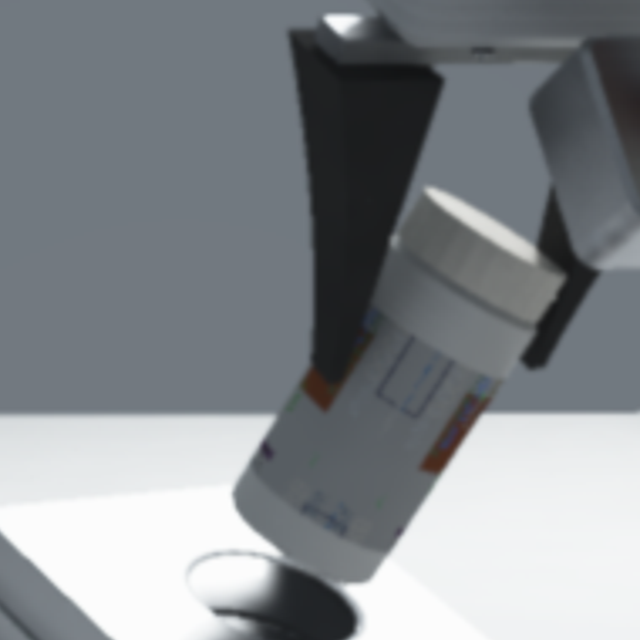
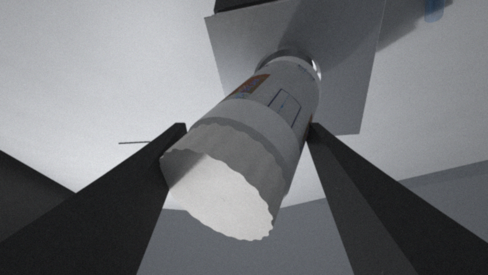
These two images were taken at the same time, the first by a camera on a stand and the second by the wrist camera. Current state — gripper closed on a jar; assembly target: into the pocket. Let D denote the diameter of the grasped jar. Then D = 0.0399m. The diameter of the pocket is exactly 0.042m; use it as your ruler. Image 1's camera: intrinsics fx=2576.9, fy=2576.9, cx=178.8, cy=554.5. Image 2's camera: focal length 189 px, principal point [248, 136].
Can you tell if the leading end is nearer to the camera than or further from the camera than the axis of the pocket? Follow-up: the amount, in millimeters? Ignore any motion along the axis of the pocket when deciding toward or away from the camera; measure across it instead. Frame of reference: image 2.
1.3 mm nearer
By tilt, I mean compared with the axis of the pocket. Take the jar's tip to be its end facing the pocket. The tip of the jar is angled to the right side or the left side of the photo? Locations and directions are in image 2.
It is angled to the right side.
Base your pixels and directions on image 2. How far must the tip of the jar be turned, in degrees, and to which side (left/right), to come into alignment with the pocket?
17 degrees, left
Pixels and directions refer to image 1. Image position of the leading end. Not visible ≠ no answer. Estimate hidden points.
[297, 542]
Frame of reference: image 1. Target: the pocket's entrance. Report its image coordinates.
[276, 597]
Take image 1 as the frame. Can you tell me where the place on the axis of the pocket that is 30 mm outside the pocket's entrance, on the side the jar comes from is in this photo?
[312, 488]
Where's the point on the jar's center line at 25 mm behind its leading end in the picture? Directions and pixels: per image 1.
[353, 454]
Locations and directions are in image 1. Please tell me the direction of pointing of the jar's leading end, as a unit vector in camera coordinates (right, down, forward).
[-0.51, 0.82, 0.27]
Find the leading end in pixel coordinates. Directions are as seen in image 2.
[287, 89]
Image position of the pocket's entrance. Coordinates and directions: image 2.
[286, 81]
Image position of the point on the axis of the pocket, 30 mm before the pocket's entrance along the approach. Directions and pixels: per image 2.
[288, 101]
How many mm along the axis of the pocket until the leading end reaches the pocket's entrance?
16.2 mm
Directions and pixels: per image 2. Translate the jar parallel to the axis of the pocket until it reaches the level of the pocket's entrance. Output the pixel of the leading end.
[286, 79]
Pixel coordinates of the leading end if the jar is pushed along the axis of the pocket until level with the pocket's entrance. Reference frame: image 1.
[278, 600]
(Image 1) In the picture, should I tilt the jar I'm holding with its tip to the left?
No
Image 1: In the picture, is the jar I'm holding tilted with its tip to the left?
Yes
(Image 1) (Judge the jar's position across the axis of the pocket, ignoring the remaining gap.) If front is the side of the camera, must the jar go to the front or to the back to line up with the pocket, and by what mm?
To the back, 1.2 mm.
